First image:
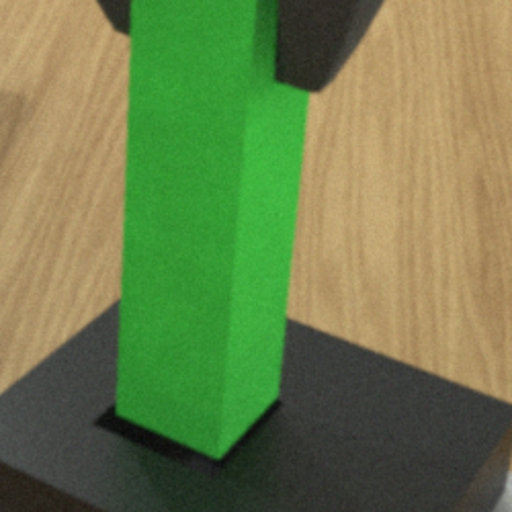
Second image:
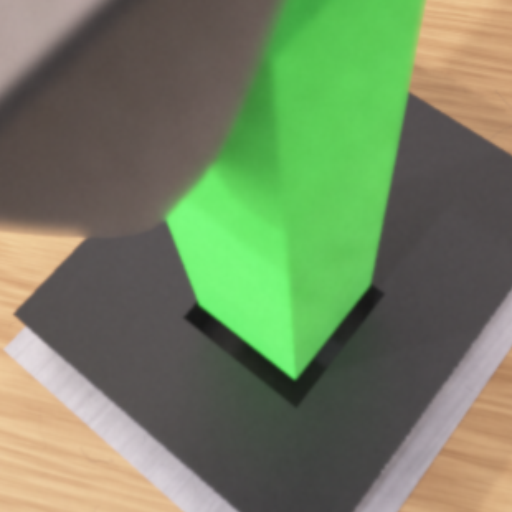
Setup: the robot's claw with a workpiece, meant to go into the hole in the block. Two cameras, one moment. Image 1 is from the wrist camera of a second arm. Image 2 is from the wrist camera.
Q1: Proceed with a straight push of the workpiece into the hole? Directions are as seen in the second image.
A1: Yes. It's lined up and straight, so push it straight in.

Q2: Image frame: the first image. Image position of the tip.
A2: [198, 405]

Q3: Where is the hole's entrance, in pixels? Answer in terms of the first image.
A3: [189, 412]

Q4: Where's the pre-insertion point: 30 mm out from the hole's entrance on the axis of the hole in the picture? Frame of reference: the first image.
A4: [199, 268]

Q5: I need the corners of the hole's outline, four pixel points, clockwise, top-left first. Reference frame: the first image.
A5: [91, 423], [168, 354], [284, 402], [213, 478]

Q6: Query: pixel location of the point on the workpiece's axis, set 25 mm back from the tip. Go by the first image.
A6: [206, 285]

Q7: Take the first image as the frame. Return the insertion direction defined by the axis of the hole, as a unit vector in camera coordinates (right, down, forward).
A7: [-0.07, 0.87, 0.49]

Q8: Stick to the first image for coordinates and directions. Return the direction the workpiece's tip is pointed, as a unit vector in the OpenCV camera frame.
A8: [-0.07, 0.87, 0.49]

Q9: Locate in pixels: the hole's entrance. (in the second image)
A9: [284, 305]

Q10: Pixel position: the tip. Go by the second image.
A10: [285, 294]

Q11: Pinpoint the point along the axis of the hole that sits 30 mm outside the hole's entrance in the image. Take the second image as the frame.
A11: [277, 237]

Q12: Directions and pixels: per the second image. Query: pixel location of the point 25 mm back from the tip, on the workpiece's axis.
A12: [280, 236]

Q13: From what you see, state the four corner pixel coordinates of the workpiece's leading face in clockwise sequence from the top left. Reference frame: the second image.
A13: [275, 217], [370, 284], [295, 379], [200, 304]

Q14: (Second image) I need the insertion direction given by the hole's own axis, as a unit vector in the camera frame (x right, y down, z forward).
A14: [0.04, 0.44, 0.90]

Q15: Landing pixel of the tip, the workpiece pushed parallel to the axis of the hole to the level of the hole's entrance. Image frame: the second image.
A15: [285, 298]

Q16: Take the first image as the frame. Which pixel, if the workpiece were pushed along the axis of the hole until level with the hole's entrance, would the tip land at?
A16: [197, 413]

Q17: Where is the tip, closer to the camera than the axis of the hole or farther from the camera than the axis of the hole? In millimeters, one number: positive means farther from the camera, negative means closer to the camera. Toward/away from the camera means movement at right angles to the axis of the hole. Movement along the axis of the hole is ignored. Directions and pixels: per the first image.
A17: 0.0
